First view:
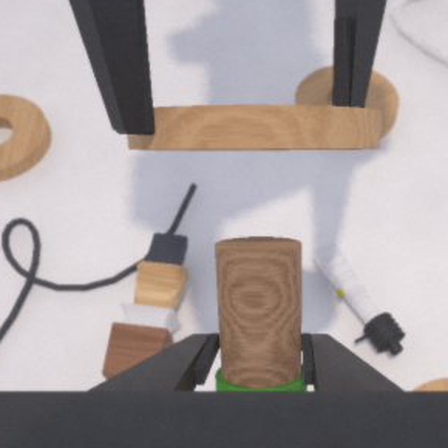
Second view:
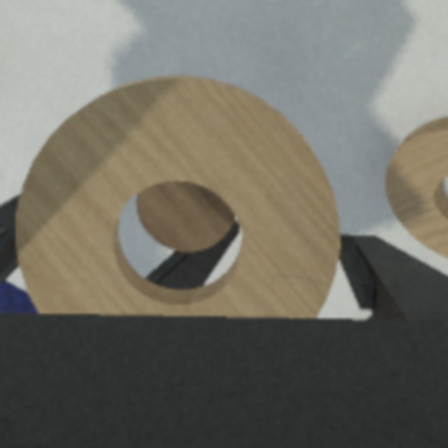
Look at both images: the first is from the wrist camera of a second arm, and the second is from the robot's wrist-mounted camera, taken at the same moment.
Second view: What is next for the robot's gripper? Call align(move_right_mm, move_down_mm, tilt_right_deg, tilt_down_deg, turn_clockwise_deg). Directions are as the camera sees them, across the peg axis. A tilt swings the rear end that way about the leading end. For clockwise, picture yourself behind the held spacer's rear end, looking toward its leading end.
align(0.0, 0.0, 0, 0, 0)
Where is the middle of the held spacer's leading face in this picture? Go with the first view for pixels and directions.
[255, 149]
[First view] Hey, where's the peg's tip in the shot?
[258, 243]
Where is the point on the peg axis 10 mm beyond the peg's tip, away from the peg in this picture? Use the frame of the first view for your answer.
[257, 202]
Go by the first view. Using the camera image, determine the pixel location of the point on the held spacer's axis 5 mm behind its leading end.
[255, 126]
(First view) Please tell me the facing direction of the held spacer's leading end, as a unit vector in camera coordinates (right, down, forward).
[0.00, 0.94, 0.35]
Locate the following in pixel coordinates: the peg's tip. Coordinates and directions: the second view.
[186, 203]
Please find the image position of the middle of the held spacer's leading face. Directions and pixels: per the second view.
[180, 232]
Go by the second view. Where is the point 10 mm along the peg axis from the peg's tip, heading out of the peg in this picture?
[183, 215]
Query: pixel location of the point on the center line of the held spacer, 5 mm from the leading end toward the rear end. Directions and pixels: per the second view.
[178, 239]
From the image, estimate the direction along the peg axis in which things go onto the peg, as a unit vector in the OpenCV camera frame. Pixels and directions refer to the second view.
[0.01, -0.31, 0.95]
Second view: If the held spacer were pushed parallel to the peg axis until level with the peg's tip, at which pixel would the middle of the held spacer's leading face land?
[186, 203]
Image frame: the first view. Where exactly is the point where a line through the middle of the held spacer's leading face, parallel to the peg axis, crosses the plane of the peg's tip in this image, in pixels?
[258, 243]
